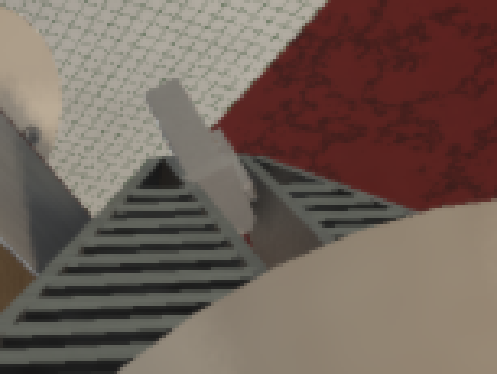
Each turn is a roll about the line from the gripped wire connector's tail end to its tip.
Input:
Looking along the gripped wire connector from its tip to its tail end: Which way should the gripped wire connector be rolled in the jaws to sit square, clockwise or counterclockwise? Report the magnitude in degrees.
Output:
Counterclockwise, 29°
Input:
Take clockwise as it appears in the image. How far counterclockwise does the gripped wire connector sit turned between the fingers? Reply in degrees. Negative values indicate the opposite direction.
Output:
29
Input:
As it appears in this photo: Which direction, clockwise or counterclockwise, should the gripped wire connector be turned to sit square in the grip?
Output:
Clockwise
